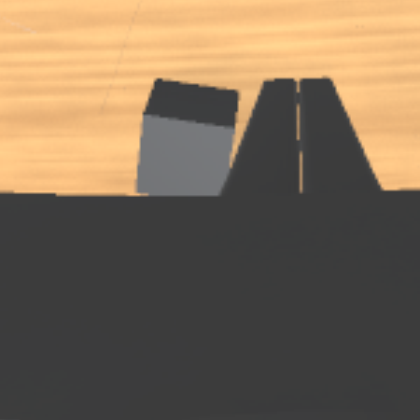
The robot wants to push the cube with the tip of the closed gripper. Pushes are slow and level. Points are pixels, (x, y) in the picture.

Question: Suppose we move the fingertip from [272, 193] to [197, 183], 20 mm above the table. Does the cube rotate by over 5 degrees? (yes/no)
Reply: yes
